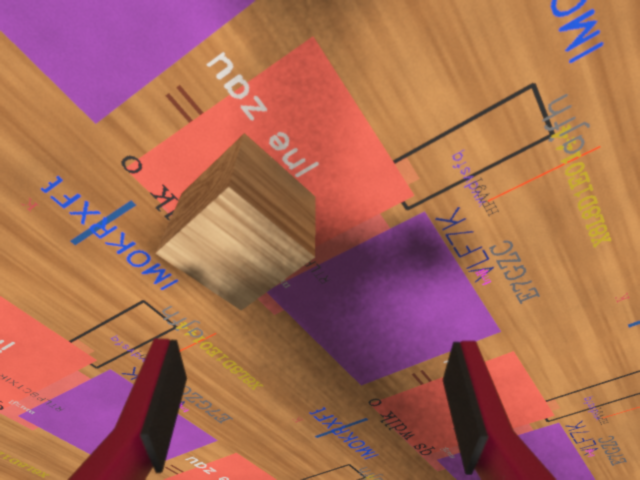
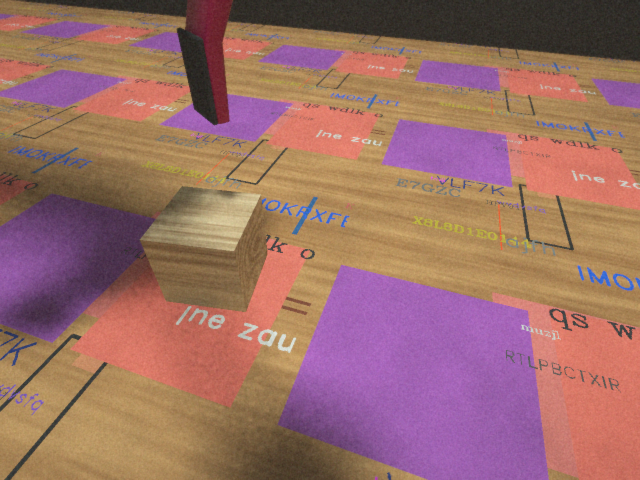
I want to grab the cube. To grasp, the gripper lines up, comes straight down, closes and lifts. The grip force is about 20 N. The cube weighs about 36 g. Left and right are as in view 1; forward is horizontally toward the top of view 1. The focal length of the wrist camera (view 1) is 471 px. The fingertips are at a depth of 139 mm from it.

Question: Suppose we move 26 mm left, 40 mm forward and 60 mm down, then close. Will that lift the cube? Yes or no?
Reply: No

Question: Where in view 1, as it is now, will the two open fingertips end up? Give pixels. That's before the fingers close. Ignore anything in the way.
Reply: (126, 144) and (353, 146)

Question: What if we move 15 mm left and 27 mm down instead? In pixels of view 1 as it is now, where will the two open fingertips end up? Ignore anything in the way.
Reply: (157, 293) and (386, 295)

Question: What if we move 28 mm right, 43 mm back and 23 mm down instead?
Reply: (288, 380) and (488, 381)

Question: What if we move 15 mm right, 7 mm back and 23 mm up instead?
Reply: (225, 447) and (517, 448)

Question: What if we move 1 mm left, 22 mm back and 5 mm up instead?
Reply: (189, 416) and (436, 417)

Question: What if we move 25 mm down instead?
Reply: (200, 298) and (431, 299)

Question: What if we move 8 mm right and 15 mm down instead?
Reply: (219, 320) and (463, 322)

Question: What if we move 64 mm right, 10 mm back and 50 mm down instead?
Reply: (380, 272) and (578, 273)
